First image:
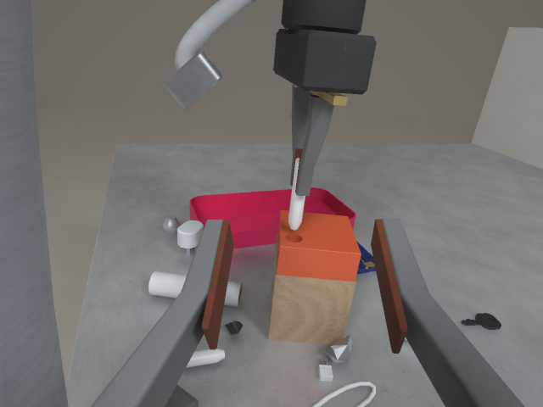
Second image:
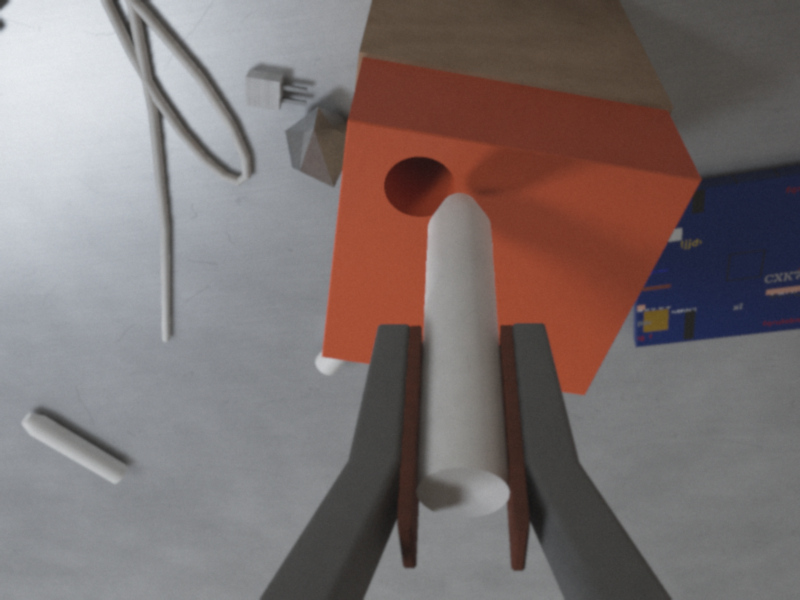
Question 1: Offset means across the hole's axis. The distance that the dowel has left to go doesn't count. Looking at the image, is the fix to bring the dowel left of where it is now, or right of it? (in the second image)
The fix is to bring it left.
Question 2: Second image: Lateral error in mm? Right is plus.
8 mm
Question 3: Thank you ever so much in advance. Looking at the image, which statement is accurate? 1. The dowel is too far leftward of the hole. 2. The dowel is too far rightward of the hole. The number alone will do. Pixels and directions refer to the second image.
2
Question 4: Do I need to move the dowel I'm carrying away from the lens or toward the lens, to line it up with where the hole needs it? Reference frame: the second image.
I need to move it toward the lens.
